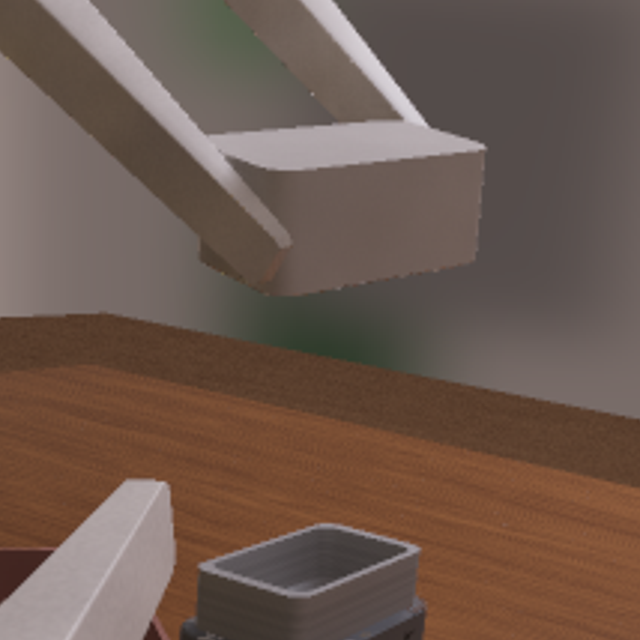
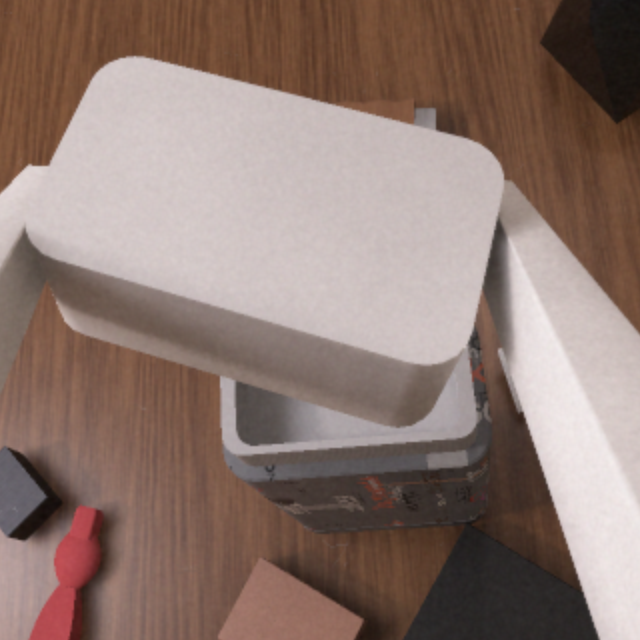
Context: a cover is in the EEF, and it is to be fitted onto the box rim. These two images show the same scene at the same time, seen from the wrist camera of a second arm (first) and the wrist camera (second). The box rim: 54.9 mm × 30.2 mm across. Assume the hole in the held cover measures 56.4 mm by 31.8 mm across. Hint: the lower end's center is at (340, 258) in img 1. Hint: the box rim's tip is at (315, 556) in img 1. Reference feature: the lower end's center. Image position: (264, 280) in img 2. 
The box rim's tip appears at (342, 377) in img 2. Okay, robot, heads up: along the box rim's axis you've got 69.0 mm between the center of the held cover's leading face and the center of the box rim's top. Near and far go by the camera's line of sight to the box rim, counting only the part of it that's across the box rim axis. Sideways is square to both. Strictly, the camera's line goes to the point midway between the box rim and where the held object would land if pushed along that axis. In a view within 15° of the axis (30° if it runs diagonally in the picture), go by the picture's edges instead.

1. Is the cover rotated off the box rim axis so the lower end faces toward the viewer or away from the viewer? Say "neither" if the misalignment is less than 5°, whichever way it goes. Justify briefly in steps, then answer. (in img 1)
If it were straight, the cover would be seen about 86° from end-on
It's seen about 74° from end-on
Its back end leans 86 - 74 = 12° toward the viewer, so its lower end points away from the viewer
=> away
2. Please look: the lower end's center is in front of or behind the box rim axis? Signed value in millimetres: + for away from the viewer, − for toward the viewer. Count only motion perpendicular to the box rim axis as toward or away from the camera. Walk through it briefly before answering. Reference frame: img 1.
Img 1: lower end at (340, 258), box rim at (315, 556)
Img 2: lower end at (264, 280), box rim at (342, 377)
Let g be the gap along the axis, d the offset away from img 1's camera, and s the offset to the right in img 1
s ≈ 0.0 mm
In img 1 it looks 67.1 mm out along the axis: 0.95 g + 0.3 d = 67.1
In img 2 it looks -4.3 mm across the axis (right is positive): -0.98 d - 0.21 s = -4.3
Solving: g = 69.2 mm, d = 4.4 mm
=> 4.4
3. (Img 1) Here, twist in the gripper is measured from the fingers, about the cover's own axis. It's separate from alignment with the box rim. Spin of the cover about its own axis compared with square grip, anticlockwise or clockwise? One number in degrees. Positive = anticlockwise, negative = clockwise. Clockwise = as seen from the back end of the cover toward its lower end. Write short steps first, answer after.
Across its lower end, its midline runs from (229, 277) to (438, 242)
Square in the fingers, that would run from (253, 287) to (414, 234)
So it's rolled about 15° clockwise
=> -15
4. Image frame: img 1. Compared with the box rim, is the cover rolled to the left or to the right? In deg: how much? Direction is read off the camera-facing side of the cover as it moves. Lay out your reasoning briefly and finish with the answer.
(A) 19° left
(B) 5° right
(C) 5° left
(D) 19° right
Across its lower end, its midline runs from (229, 277) to (438, 242)
Matched to the box rim, that would run from (261, 289) to (408, 233)
So it's rolled about 19° to the left
=> A
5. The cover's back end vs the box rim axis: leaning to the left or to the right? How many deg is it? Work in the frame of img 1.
left, 3°
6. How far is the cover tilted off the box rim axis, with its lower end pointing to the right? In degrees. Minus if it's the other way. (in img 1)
3
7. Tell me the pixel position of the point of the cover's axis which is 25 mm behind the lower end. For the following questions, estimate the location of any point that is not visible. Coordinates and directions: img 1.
(344, 143)
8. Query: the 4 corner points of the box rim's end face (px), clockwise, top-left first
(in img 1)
(190, 566), (326, 521), (426, 548), (301, 600)
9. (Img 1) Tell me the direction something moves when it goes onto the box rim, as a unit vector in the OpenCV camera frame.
[-0.11, 0.95, 0.29]
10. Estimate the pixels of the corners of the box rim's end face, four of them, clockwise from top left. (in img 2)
(218, 324), (461, 299), (480, 436), (222, 456)
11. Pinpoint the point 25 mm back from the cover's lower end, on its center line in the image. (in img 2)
(267, 197)
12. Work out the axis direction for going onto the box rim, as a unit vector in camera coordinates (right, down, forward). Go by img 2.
[0.22, 0.40, 0.89]
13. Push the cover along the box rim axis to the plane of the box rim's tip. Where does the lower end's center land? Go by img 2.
(326, 389)
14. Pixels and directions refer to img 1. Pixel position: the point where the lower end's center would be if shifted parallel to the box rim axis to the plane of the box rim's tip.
(316, 551)
